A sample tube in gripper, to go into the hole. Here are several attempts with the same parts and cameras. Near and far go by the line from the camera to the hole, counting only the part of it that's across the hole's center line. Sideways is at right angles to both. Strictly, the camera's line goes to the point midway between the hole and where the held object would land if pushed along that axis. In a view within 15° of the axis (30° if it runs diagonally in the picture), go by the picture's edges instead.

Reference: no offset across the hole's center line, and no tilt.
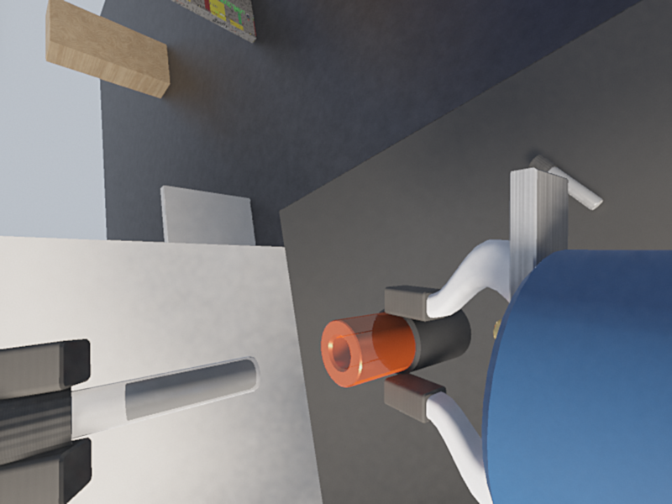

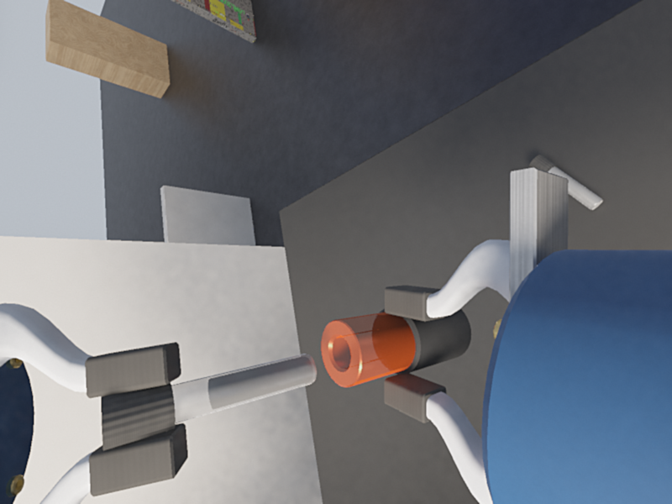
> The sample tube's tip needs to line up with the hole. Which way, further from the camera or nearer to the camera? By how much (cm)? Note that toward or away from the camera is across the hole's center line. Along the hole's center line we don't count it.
nearer, 0.4 cm
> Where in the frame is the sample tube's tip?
(309, 367)
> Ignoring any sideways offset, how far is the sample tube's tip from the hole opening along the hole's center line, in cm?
1.0 cm

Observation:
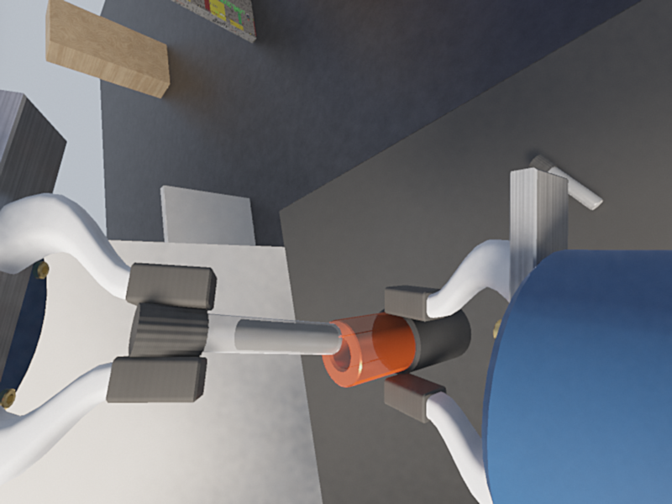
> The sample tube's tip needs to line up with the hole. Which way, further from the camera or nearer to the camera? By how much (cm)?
further, 0.6 cm
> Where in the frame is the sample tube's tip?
(334, 338)
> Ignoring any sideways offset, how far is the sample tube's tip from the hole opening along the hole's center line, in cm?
0.5 cm

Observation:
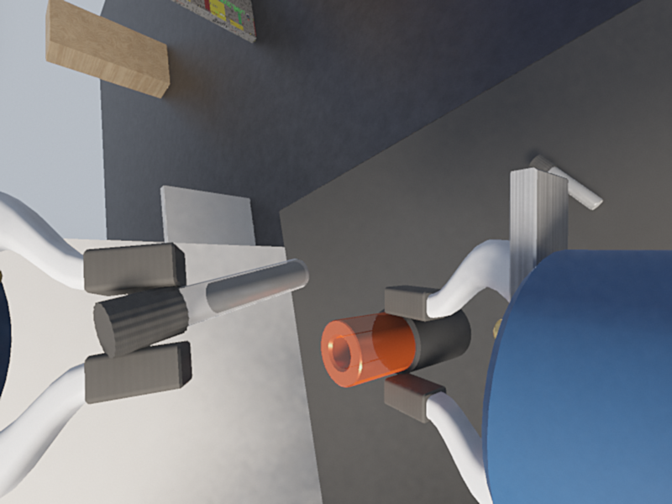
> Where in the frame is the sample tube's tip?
(299, 272)
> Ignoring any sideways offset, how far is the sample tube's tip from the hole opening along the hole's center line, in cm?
1.2 cm

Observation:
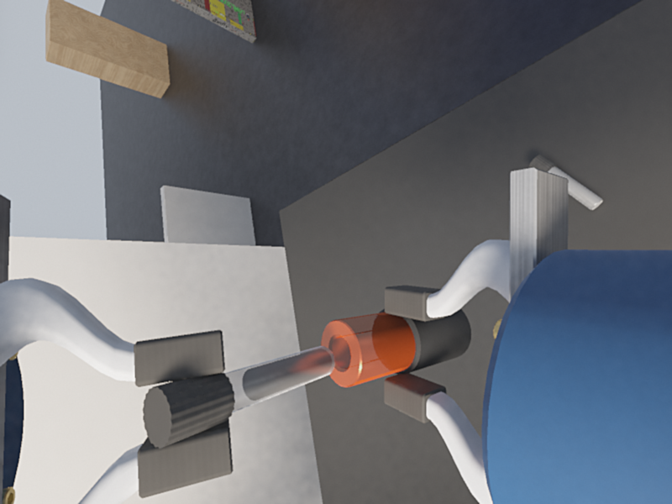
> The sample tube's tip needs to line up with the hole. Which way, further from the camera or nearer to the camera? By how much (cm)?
nearer, 0.3 cm
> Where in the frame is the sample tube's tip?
(324, 360)
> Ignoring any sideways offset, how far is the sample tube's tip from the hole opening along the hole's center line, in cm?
0.4 cm

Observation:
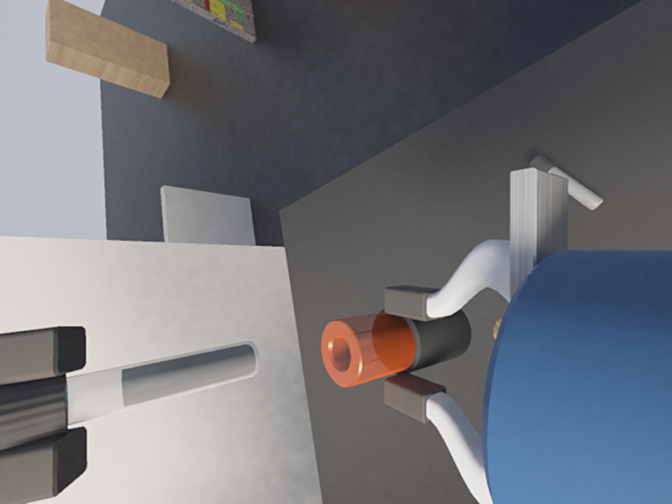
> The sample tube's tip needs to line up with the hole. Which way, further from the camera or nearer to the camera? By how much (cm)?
further, 0.3 cm
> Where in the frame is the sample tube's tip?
(253, 357)
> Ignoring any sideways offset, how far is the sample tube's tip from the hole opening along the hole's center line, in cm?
3.0 cm

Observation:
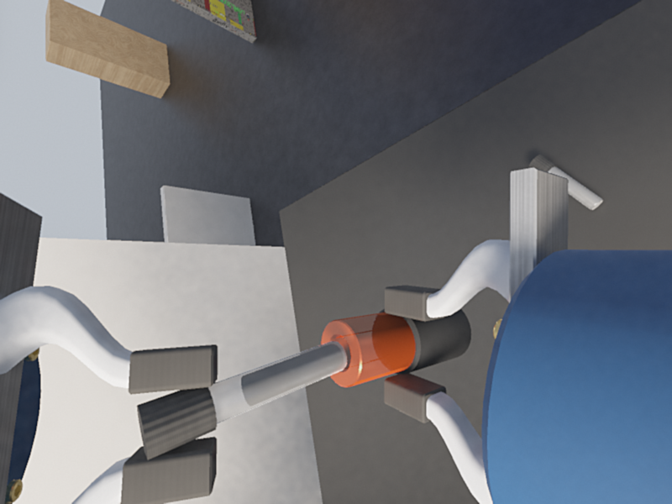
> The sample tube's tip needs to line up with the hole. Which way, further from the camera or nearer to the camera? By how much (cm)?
further, 0.4 cm
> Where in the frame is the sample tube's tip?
(338, 354)
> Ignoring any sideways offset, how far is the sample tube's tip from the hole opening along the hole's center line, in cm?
0.3 cm

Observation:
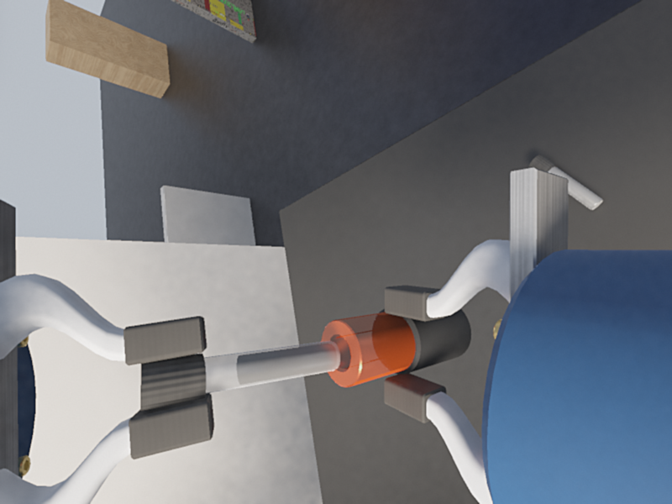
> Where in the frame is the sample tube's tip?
(333, 355)
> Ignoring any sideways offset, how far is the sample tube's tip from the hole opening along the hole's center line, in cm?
0.2 cm
